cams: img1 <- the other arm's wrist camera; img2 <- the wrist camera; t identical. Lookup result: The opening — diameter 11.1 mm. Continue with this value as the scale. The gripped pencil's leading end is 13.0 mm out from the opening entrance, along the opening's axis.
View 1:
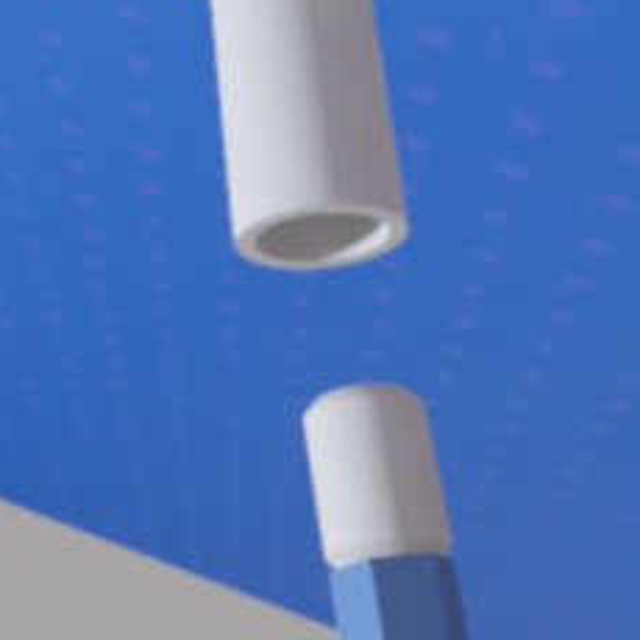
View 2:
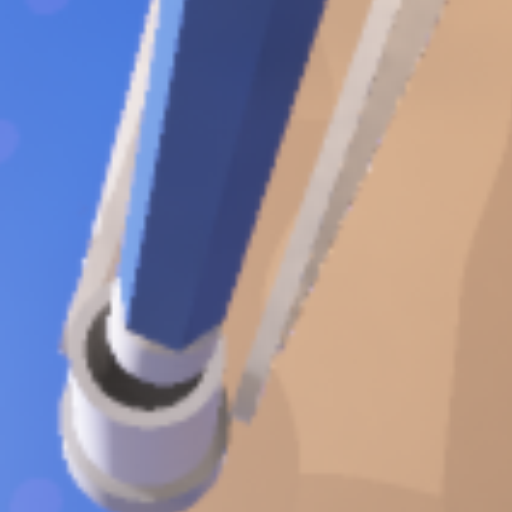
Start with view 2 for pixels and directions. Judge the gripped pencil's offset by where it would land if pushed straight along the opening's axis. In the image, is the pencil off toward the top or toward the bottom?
Bottom
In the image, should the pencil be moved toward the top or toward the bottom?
Top
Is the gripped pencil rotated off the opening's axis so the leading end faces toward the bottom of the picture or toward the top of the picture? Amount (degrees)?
0°
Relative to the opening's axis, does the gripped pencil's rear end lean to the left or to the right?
Right
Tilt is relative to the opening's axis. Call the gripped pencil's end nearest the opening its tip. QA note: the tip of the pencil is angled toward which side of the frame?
Left
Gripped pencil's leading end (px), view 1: [361, 399]
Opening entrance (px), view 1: [321, 238]
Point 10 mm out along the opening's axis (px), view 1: [336, 358]
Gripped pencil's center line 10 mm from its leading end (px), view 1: [385, 532]
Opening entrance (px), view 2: [146, 349]
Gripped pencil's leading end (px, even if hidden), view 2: [162, 333]
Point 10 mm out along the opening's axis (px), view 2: [147, 323]
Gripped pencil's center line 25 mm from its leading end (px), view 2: [180, 255]
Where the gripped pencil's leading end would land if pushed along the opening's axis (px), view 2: [160, 367]
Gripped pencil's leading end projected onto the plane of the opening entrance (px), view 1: [340, 241]
